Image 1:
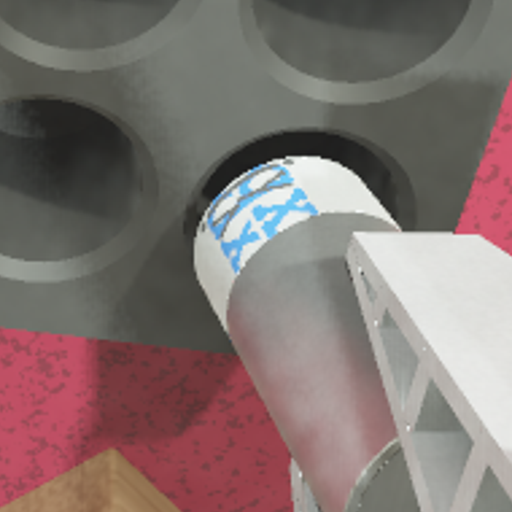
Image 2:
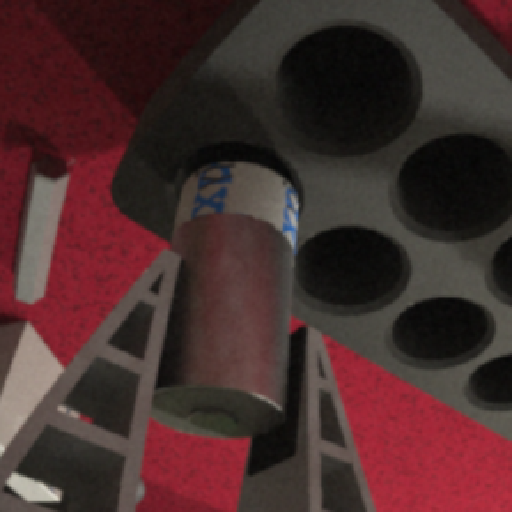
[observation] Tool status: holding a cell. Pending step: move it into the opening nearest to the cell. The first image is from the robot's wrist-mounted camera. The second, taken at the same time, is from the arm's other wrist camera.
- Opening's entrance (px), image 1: [299, 222]
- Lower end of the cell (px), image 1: [284, 239]
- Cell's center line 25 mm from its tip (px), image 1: [361, 354]
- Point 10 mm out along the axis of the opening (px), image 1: [312, 270]
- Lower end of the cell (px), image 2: [239, 201]
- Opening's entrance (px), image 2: [233, 197]
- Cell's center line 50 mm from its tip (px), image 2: [213, 415]
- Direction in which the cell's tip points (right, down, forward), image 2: [-0.03, -0.87, 0.49]
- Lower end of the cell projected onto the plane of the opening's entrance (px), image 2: [241, 190]
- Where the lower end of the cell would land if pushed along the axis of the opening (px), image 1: [279, 219]

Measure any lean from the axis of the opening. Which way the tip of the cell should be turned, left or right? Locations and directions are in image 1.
It should be turned to the right.

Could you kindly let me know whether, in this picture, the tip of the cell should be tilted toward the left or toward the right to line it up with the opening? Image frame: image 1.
The tip should be tilted toward the right.

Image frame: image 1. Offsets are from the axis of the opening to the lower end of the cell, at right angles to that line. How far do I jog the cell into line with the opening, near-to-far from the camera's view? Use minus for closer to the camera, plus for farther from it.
+1 mm
